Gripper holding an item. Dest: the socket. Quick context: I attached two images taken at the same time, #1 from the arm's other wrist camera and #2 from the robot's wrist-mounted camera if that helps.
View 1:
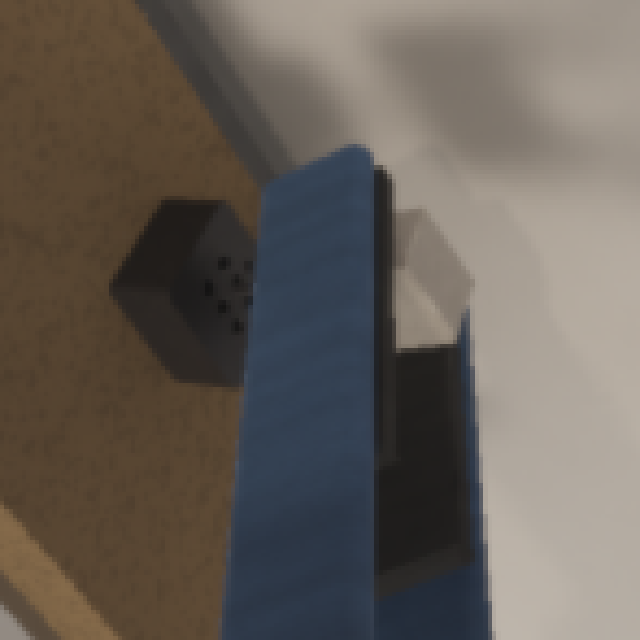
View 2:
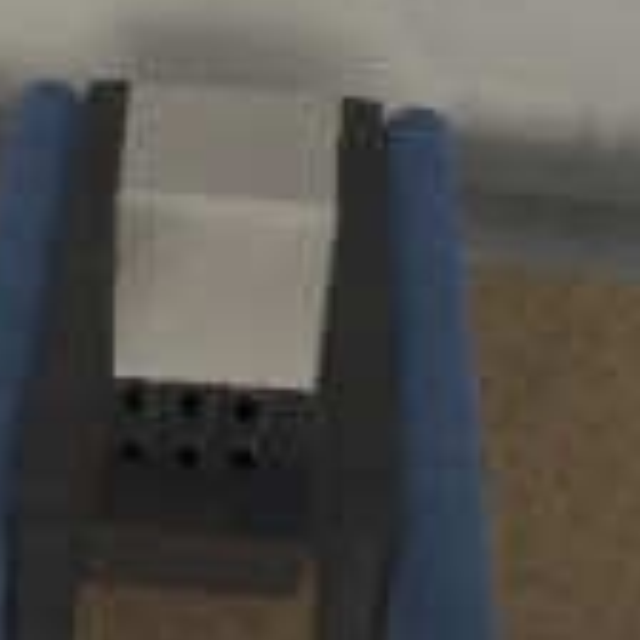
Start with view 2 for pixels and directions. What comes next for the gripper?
Tilt the item's back end 8° right and 6° toward the camera, pivoting on its tip. Move the item 0.6 mm left. Then slide it straight in.
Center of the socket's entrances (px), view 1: (231, 294)
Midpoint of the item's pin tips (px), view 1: (257, 300)
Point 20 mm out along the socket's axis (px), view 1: (427, 312)
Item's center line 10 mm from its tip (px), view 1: (353, 286)
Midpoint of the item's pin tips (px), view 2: (212, 402)
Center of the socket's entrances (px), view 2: (191, 426)
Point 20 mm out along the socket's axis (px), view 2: (258, 214)
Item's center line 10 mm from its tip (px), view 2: (222, 270)
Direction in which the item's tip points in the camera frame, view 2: [-0.07, 0.72, 0.69]
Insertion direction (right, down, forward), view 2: [-0.17, 0.61, 0.78]
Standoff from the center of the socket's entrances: 2.5 mm
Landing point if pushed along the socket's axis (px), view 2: (204, 426)
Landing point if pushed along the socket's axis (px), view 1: (235, 298)
